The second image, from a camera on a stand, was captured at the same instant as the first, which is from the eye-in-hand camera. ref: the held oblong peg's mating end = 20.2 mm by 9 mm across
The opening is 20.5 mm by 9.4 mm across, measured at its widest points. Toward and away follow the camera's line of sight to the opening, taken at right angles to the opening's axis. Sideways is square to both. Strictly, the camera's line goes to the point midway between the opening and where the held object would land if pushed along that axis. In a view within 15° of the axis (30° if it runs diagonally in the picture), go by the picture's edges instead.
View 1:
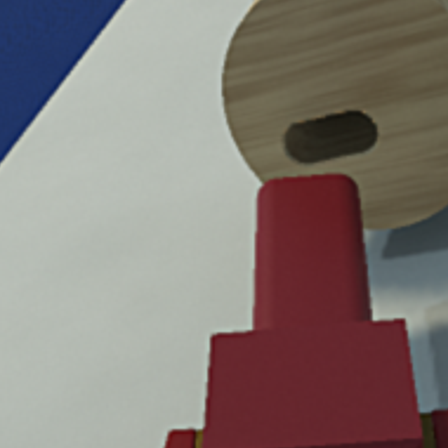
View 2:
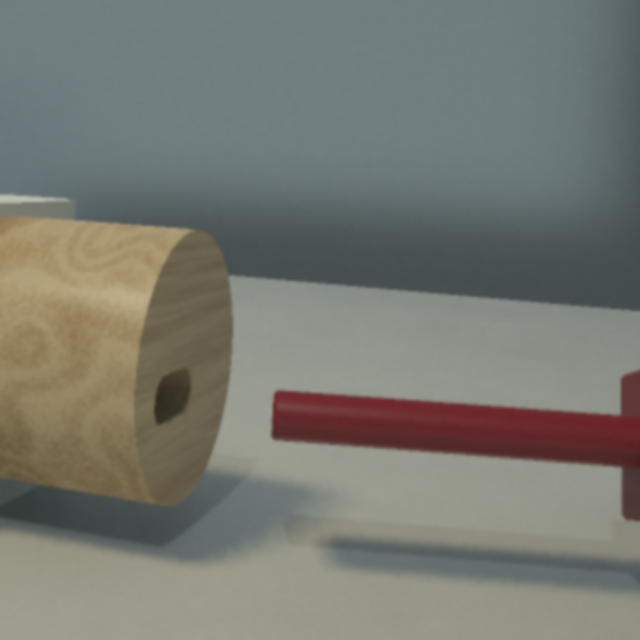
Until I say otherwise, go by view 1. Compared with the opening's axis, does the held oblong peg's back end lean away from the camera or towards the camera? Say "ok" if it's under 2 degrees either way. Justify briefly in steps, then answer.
Tip at (307, 195)
50 mm back along its center line: (312, 335)
If it were straight, that would be at (234, 353)
The difference has a component of 42.6 px towards the camera
At about 4.56 px/mm, that's 42.6 / 4.56 = 9.3 mm
Its back end leans asin(9.3 / 50) = 11° that way, so its tip points away from the camera
Answer: towards
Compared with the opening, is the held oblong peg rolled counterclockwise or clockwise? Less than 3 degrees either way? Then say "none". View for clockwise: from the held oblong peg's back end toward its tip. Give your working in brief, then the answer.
Across its tip, its midline runs from (260, 199) to (355, 191)
Matched to the opening, that would run from (263, 211) to (352, 179)
So it's rolled about 15° clockwise
Answer: clockwise
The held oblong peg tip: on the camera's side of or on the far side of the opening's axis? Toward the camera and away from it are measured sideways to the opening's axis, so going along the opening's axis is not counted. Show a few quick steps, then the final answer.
View 1: tip at (307, 195), opening at (329, 138)
View 2: tip at (272, 415), opening at (175, 396)
Let g be the gap along the axis, d the offset away from view 1's camera, and s the offset to the right in view 1
s ≈ 0.8 mm
In view 1 it looks 11.3 mm out along the axis: 0.53 g + 0.85 d = 11.3
In view 2 it looks 18.8 mm out along the axis: 0.94 g - 0.17 d + 0.3 s = 18.8
Solving: g = 19.9 mm, d = 0.9 mm
Answer: far side
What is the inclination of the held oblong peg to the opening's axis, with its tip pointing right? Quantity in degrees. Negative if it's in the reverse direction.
-12
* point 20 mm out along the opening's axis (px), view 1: (305, 190)
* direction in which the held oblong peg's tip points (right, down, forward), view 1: [-0.02, -0.66, 0.75]
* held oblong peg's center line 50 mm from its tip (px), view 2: (540, 435)
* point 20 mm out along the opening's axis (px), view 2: (272, 409)
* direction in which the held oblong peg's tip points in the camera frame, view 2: [-0.99, -0.06, 0.09]
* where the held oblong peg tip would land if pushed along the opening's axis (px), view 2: (174, 402)
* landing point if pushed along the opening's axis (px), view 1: (331, 144)
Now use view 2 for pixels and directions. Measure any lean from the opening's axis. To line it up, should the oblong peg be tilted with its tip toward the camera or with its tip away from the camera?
Tilt it 16° with its tip away from the camera.
